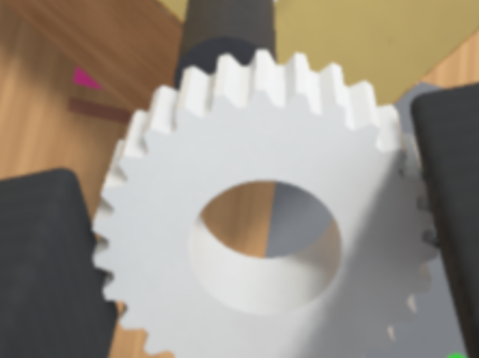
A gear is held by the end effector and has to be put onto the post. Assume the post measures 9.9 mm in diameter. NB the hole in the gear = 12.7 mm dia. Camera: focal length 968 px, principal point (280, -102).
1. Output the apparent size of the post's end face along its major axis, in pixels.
105 px
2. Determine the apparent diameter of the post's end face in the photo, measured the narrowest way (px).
94 px
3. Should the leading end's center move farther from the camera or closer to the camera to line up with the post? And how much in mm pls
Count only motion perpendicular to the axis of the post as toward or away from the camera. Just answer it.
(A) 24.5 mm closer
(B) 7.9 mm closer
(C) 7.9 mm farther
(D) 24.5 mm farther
B
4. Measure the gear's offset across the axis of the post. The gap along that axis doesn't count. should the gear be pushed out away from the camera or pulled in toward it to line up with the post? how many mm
pulled in toward the camera, 7.9 mm
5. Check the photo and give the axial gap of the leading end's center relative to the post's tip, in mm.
6.4 mm
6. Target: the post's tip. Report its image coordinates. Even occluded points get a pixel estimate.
(225, 84)
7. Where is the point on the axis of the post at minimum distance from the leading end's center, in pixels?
(223, 118)
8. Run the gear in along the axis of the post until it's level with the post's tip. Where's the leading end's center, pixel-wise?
(266, 159)
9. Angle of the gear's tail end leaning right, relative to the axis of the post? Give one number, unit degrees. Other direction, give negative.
-1.4
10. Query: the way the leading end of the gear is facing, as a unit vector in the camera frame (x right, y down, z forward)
[0.00, -0.25, 0.97]
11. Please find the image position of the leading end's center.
(266, 197)
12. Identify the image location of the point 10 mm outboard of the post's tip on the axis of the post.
(222, 140)
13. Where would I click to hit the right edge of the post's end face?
(277, 85)
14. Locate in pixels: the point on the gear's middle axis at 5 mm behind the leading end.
(266, 229)
